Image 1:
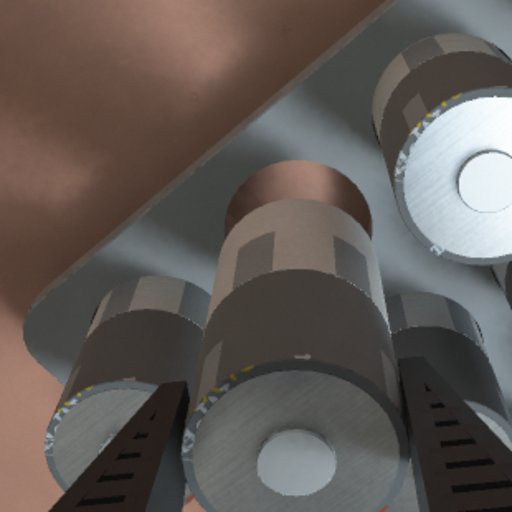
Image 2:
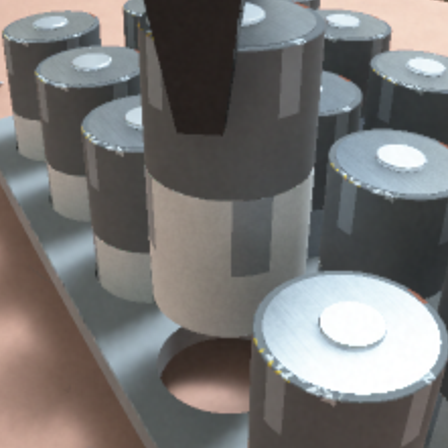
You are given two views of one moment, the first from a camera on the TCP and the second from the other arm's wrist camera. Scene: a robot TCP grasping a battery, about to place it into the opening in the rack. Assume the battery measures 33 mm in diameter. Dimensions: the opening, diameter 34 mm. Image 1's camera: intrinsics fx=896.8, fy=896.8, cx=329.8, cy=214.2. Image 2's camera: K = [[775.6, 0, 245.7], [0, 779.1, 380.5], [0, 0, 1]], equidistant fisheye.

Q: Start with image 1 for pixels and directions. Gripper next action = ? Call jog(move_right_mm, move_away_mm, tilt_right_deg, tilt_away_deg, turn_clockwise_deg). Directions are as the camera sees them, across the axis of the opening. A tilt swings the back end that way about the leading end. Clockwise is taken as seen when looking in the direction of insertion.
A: jog(0.1, 0.2, 0, 0, 0)
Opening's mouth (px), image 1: (298, 230)
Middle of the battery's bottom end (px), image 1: (298, 271)
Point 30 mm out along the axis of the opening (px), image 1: (298, 290)
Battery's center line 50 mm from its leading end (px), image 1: (296, 413)
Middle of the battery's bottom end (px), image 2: (228, 287)
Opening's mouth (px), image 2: (228, 360)
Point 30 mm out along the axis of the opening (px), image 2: (229, 257)
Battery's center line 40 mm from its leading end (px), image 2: (230, 122)
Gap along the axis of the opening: 22 mm
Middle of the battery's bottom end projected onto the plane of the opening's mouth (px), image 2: (227, 361)
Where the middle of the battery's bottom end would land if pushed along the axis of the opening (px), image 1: (298, 229)
